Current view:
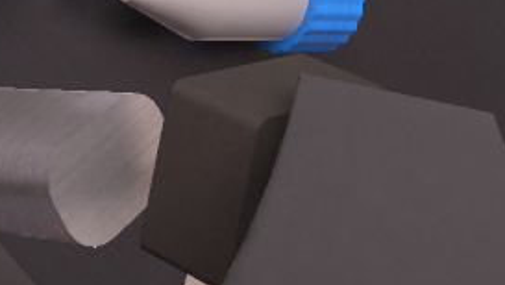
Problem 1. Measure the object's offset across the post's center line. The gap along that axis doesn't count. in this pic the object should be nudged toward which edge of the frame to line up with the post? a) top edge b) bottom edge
b

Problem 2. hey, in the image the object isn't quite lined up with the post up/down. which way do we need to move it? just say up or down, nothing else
down

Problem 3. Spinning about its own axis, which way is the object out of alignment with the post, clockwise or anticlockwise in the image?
It's out clockwise.

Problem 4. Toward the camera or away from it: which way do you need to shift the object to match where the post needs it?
Toward

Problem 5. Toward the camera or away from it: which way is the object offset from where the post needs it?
Away

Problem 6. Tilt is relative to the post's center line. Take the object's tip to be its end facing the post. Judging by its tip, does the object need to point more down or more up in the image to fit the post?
down

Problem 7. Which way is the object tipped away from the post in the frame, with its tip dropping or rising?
rising

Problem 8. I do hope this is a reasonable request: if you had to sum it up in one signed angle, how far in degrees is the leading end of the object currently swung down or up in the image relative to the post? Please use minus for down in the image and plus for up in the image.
+17°

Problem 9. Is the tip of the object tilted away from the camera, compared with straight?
No

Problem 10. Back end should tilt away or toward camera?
toward
